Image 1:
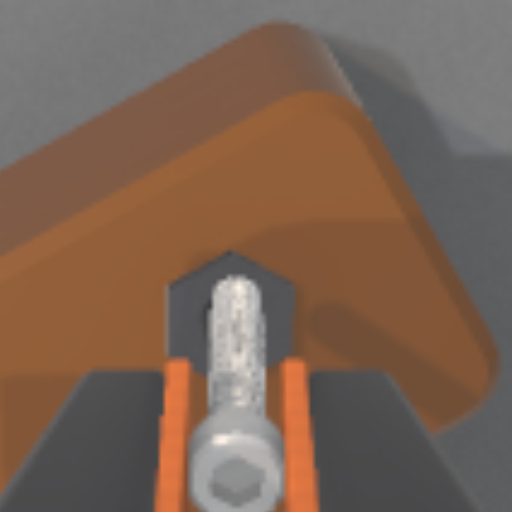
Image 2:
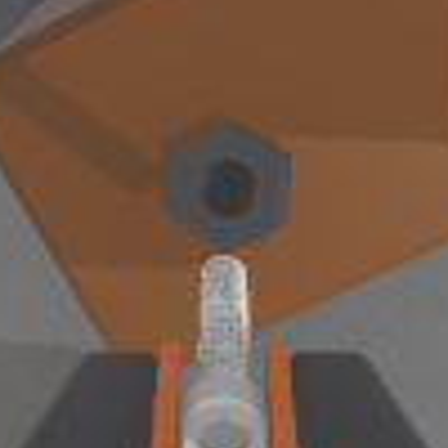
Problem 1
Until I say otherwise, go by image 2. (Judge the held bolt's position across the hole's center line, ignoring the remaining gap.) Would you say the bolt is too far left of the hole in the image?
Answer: No
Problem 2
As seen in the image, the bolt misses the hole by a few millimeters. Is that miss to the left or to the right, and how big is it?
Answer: To the right, 1.5 mm
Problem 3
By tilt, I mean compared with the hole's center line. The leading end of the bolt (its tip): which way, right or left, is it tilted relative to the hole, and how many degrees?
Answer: Left, 6°
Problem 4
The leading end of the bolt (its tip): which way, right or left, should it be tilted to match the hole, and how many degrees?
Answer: Right, 6°
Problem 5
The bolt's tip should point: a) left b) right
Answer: b
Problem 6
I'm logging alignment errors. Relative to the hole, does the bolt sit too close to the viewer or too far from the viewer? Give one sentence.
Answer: It sits too far from the viewer.
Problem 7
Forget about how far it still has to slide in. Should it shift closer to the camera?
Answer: Yes
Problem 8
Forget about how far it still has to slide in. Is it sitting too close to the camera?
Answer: No
